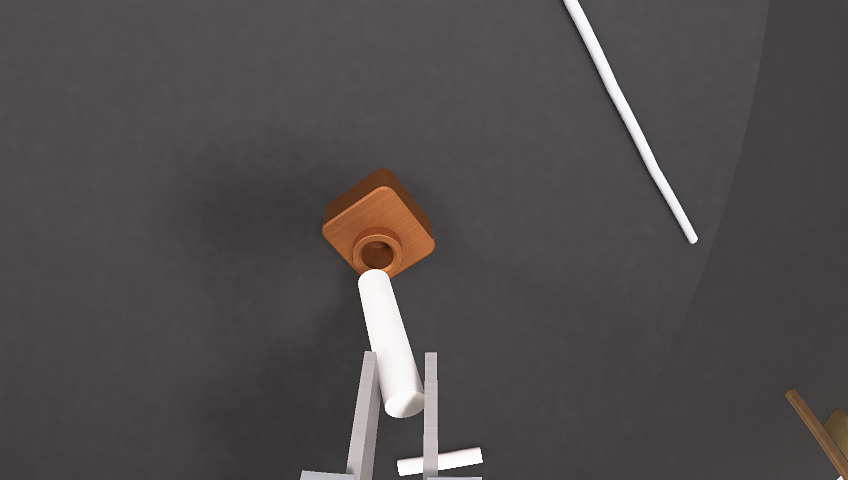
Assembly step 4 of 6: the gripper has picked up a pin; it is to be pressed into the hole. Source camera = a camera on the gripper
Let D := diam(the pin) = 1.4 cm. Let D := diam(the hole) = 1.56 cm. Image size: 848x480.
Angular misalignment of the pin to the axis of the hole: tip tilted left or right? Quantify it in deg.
Left, 8.0 deg

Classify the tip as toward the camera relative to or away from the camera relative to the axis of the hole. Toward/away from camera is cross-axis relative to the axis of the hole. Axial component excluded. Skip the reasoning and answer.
Away

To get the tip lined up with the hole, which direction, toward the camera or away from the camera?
Toward
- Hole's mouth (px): [377, 257]
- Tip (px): [373, 282]
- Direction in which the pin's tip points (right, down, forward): [-0.23, -0.50, 0.83]

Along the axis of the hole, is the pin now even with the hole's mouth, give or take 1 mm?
No
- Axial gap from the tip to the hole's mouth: 1.86 cm
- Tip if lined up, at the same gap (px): [378, 280]
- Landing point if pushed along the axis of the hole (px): [373, 259]
